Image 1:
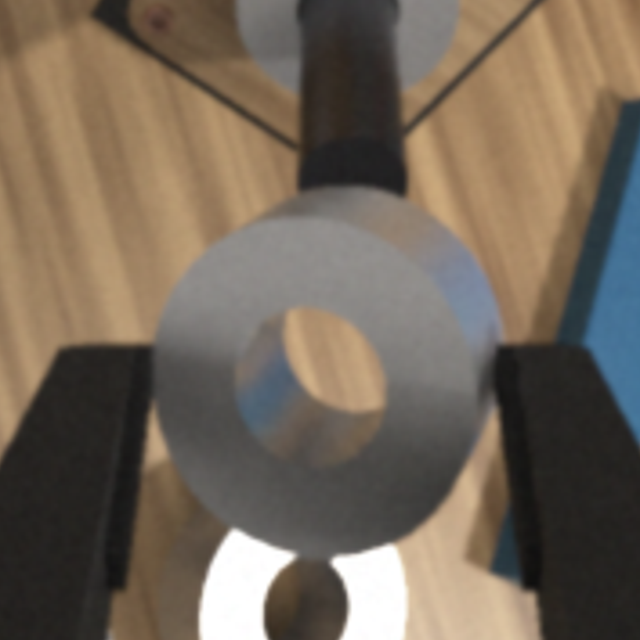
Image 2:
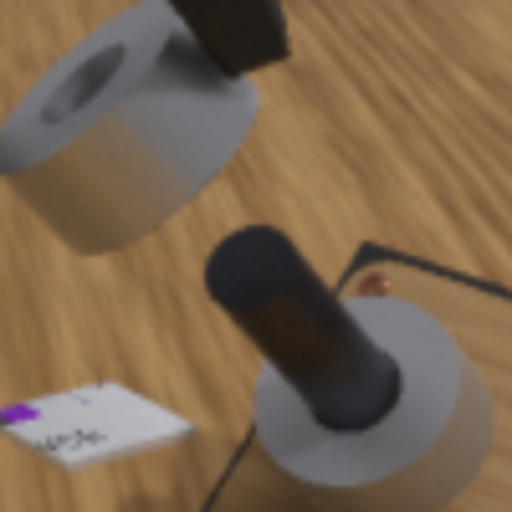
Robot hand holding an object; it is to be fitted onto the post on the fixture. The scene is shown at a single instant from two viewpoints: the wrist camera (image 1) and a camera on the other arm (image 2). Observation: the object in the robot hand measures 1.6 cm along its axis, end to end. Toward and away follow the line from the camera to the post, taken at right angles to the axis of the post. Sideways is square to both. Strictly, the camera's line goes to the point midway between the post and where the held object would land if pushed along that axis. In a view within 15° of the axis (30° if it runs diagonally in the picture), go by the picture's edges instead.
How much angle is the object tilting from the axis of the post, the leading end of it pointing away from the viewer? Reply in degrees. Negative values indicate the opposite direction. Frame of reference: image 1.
27

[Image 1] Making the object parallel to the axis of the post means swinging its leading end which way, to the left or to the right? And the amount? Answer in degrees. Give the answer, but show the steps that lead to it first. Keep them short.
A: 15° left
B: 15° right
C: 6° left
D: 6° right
Leading end at (352, 339)
10 mm back along its center line: (326, 367)
If it were straight, that would be at (353, 411)
The difference has a component of 25.9 px to the left
At about 10.14 px/mm, that's 25.9 / 10.14 = 2.6 mm
Its tail end leans asin(2.6 / 10) = 15° that way, so its leading end points to the right
Final answer: A

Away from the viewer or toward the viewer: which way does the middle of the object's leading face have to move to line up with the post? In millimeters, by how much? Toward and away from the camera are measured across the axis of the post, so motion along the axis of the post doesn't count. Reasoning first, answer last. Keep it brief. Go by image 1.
Image 1: leading end at (352, 339), post at (352, 183)
Image 2: leading end at (162, 170), post at (248, 267)
Let g be the gap along the axis, d the offset away from image 1's camera, and s the offset to the right in image 1
s ≈ -0.5 mm
In image 1 it looks 16.1 mm out along the axis: 0.6 g + 0.8 d = 16.1
In image 2 it looks 17.0 mm out along the axis: 0.6 g - 0.72 d - 0.34 s = 17.0
Solving: g = 27.5 mm, d = -0.5 mm
Final answer: 0.5 mm away
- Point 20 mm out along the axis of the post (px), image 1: (355, 295)
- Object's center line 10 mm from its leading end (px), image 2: (113, 118)
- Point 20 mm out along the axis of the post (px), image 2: (190, 198)
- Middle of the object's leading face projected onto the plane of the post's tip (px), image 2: (245, 265)
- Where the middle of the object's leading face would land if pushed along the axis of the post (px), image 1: (348, 179)

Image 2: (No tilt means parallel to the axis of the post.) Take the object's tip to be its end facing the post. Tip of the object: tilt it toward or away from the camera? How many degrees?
Away, 30°

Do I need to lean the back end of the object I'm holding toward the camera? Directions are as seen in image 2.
Yes.
